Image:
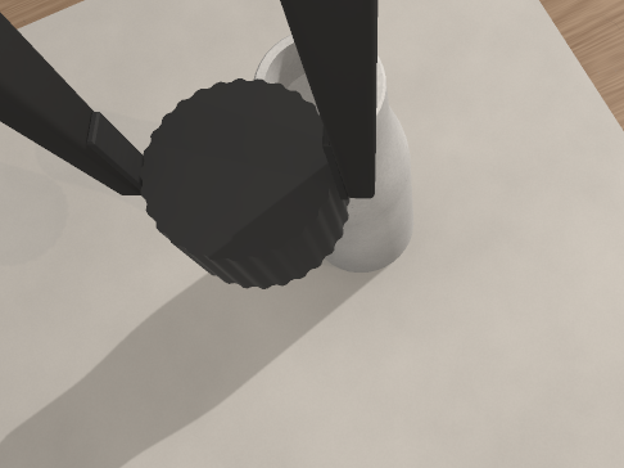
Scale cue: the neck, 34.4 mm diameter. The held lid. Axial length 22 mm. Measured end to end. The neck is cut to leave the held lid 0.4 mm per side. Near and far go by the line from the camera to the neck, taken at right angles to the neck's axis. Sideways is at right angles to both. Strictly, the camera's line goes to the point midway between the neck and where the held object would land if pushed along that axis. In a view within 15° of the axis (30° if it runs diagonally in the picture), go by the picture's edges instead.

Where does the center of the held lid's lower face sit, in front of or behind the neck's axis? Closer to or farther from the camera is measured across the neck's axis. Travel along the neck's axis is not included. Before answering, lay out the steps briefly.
Leading end at [265, 205], neck at [318, 84]
Gap along the axis ≈ 6.6 mm
Pushed straight on, it lands at [271, 214]
Its miss has a component of 99.4 px toward the viewer
Scale that way ≈ 3.7 px/mm
Offset = 99.4 / 3.7 = 26.9 mm
=> in front
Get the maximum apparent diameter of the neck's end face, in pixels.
130
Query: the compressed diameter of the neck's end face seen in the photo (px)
115
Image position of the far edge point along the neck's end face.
[293, 33]
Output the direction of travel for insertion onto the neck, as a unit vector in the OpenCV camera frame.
[0.04, 0.27, 0.96]
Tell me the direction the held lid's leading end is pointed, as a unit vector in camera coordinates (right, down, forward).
[0.05, 0.30, 0.95]
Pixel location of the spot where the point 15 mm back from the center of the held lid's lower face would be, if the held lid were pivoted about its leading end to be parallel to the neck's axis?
[247, 182]
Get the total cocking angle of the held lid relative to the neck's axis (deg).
2
